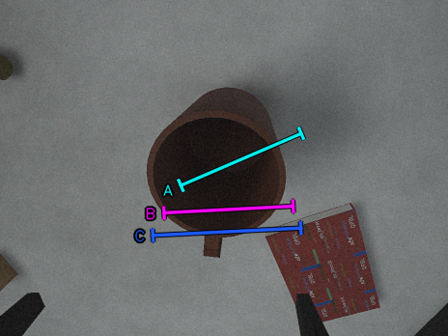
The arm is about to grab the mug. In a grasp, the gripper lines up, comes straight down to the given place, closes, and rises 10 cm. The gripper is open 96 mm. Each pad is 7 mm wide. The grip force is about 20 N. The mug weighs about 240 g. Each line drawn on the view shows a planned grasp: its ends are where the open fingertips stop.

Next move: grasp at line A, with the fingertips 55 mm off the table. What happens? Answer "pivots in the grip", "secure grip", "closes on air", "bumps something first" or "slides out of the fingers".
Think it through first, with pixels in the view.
Open fingertips: (180, 185) and (301, 133)
Way in: clear.
The fingers overlap it by 46 mm from their tips.
Width at the pads: 76 mm
Once gripped, the pads press on it about 10° from head-on.
Weight: about 240 g
Center of mass: (224, 156), 4 mm horizontally from the middle of where it's gripped
The pads can hold that.
Answer: secure grip
